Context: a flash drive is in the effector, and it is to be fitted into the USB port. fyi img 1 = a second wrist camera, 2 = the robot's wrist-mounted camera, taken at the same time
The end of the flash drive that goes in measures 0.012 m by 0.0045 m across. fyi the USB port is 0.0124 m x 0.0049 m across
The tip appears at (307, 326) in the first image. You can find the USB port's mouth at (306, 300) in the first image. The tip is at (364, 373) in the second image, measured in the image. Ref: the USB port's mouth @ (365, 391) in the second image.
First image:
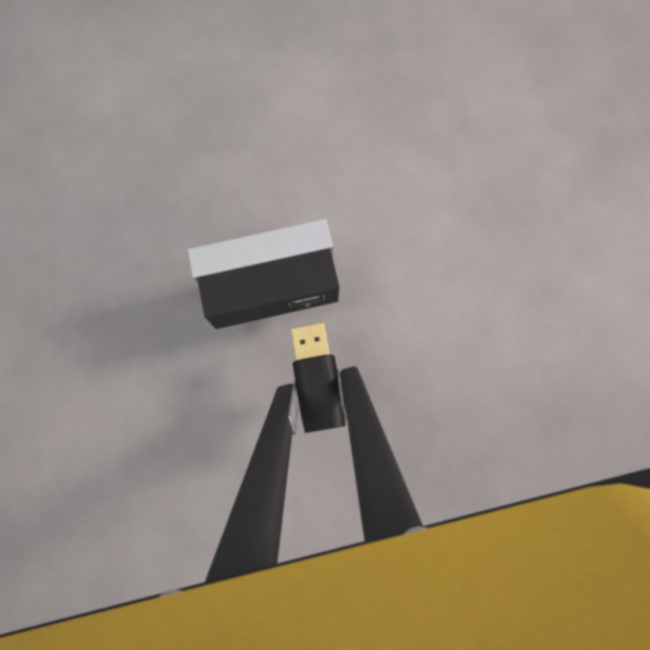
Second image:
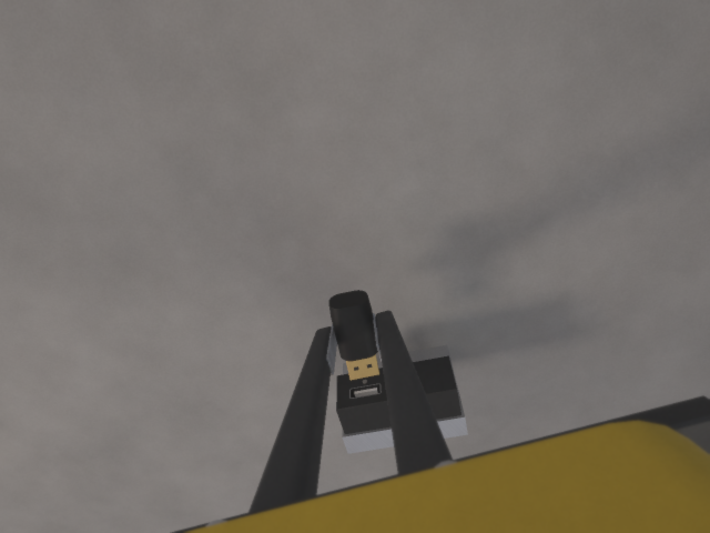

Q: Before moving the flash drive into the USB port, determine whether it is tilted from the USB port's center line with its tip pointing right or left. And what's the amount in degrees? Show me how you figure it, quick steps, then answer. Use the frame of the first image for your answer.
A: Tip at (307, 326)
30 mm back along its center line: (321, 408)
If it were straight, that would be at (326, 407)
The difference has a component of 4.8 px left
At about 2.83 px/mm, that's 4.8 / 2.83 = 1.7 mm
Its tail end leans asin(1.7 / 30) = 3° that way, so its tip points right
Answer: Right, 3°
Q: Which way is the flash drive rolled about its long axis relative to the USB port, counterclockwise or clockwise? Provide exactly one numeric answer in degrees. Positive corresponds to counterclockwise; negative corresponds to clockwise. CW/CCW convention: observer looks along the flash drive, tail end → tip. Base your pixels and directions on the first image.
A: 5
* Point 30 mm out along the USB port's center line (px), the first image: (325, 379)
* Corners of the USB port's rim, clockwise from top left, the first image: (289, 302), (323, 295), (323, 298), (290, 306)
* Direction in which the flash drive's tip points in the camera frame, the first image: [-0.17, -0.96, 0.22]
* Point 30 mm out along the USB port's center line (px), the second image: (348, 336)
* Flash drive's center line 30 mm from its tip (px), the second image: (351, 315)
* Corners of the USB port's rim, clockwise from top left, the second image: (350, 389), (379, 384), (380, 393), (350, 398)
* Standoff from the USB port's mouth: 9.6 mm
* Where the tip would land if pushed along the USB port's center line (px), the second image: (369, 390)
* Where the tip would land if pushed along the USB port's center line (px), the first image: (302, 301)
